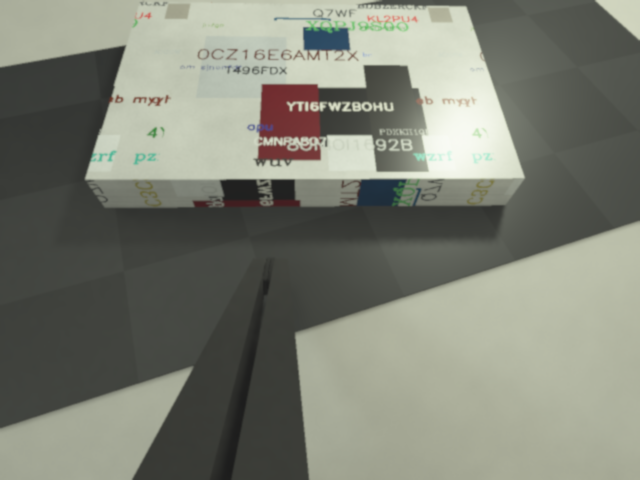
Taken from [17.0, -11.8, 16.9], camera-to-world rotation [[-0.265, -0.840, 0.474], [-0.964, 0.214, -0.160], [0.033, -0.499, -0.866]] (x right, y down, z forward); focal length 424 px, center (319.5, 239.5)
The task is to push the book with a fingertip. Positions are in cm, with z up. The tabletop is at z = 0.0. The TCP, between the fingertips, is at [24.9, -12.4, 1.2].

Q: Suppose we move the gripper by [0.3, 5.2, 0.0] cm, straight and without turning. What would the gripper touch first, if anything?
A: Nothing
